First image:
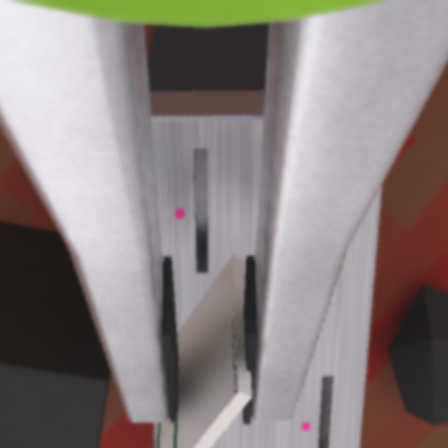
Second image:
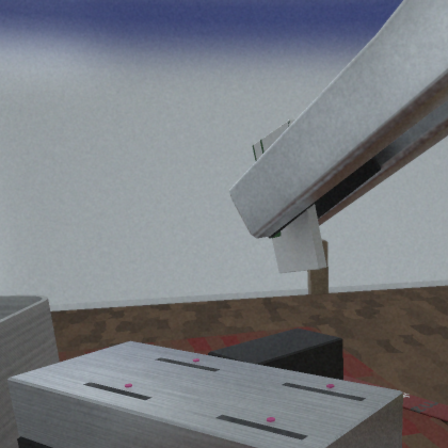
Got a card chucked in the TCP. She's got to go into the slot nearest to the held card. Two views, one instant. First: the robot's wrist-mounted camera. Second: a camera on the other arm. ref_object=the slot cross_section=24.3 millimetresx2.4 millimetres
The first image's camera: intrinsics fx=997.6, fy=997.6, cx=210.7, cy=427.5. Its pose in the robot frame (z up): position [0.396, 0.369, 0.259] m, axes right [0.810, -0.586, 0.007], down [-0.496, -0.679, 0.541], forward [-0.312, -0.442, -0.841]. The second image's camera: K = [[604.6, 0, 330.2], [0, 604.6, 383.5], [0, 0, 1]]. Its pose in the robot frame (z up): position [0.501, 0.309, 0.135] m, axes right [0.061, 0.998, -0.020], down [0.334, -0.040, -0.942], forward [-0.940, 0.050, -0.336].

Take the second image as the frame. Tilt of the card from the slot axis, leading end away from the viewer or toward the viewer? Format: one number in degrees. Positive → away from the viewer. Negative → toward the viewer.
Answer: -7

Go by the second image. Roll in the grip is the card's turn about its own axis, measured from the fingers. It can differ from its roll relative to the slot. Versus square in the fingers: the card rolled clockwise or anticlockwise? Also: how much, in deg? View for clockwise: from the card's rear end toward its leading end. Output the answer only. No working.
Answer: 30° clockwise

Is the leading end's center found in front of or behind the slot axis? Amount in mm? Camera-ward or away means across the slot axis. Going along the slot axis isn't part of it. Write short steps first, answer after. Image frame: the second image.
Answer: The second image: leading end at (301, 270), slot at (322, 391)
The first image: leading end at (200, 309), slot at (201, 212)
Let g be the gap along the axis, d the offset away from the second image's camera, and s the offset to the right in the second image
s ≈ -4.2 mm
In the second image it looks 29.4 mm out along the axis: 0.94 g + 0.35 d + 0.01 s = 29.4
In the first image it looks 0.0 mm across the axis (right is positive): -0.82 d - 0.57 s = 0.0
Solving: g = 30.2 mm, d = 2.9 mm
Answer: 2.9 mm behind

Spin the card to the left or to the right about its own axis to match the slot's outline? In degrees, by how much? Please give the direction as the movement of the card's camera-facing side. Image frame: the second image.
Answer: 30° right

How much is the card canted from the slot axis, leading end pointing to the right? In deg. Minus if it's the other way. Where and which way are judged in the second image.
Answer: 10
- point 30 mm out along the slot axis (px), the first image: (201, 279)
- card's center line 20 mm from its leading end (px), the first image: (200, 392)
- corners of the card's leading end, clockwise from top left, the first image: (232, 253), (244, 259), (171, 360), (160, 355)
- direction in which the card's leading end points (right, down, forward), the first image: [-0.01, -0.70, 0.71]
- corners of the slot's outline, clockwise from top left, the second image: (280, 385), (286, 382), (366, 398), (361, 401)
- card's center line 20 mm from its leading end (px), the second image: (284, 186)
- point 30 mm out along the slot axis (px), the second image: (318, 273)
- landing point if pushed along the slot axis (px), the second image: (305, 387)
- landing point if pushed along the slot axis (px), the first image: (201, 238)

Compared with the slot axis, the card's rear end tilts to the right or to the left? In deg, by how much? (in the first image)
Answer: 0°
